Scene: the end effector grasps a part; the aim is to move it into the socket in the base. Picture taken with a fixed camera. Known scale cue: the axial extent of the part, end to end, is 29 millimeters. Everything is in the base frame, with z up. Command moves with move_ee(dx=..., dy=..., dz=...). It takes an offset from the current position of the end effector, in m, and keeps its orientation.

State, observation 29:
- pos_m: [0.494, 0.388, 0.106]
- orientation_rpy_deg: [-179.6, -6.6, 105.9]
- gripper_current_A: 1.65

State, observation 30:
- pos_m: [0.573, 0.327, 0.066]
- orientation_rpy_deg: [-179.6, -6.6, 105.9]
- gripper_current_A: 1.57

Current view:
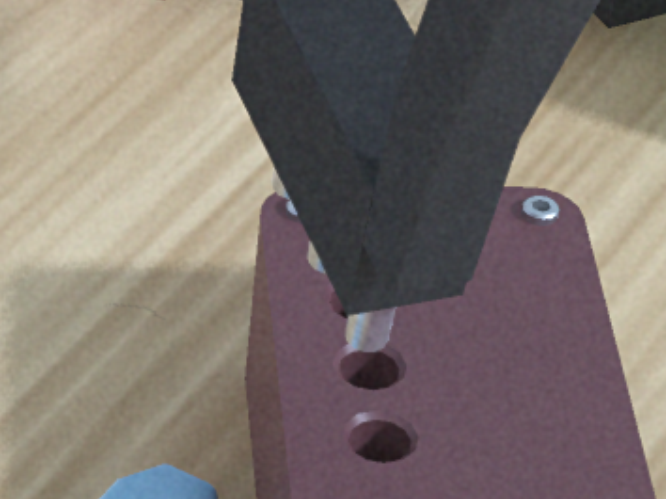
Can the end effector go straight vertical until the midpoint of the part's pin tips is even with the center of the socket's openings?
move_ee(dx=0.000, dy=0.000, dz=-0.016)

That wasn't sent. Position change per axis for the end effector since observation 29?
[0.079, -0.061, -0.040]
